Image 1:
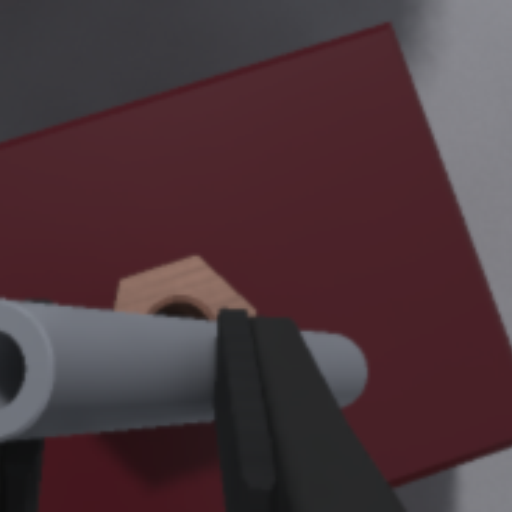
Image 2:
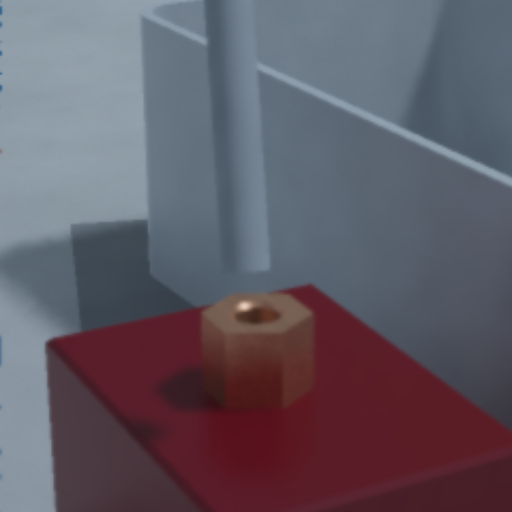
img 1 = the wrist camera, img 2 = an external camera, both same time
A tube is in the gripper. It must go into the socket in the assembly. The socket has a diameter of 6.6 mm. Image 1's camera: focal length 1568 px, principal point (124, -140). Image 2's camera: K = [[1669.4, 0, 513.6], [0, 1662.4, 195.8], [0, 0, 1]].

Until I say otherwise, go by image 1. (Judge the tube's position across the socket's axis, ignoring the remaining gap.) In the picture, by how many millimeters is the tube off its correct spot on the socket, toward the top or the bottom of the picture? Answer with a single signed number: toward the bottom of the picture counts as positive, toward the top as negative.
+3.2 mm
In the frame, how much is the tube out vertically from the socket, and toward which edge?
3.2 mm, toward the bottom edge
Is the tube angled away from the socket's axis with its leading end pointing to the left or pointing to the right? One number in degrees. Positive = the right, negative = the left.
+20
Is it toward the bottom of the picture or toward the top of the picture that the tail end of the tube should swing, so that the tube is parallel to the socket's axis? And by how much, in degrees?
0 degrees
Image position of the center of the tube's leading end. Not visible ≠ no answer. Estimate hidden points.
(331, 370)
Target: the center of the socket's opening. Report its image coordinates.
(180, 336)
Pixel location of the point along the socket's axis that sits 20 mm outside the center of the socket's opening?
(192, 331)
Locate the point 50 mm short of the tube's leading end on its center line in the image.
(157, 370)
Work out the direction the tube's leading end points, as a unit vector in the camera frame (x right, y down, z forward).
[0.33, 0.29, 0.90]
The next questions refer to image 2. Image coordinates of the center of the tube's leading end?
(246, 271)
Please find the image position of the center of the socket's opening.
(257, 312)
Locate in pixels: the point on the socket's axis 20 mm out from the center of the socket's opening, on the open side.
(255, 180)
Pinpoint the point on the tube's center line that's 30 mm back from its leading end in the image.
(231, 45)
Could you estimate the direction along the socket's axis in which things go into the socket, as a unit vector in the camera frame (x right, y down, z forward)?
[-0.04, 0.94, 0.34]
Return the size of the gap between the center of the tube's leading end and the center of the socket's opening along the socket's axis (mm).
11.9 mm
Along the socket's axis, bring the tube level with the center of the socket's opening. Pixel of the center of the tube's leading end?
(247, 352)
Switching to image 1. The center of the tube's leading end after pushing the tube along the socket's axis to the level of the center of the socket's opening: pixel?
(313, 371)
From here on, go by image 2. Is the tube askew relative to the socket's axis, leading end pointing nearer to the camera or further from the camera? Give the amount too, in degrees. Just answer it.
nearer, 20 degrees
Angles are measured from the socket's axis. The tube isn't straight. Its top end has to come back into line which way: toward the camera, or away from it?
toward
